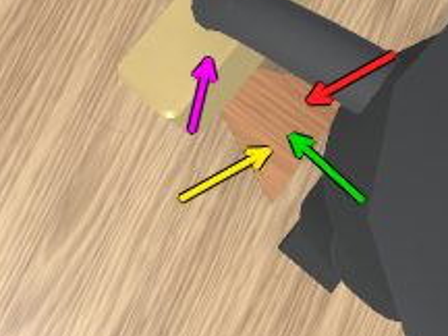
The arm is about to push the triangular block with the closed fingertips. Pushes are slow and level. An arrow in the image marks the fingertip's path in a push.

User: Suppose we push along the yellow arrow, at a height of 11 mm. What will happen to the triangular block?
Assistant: It slides, and turns counterclockwise by about 20° (seen from above).
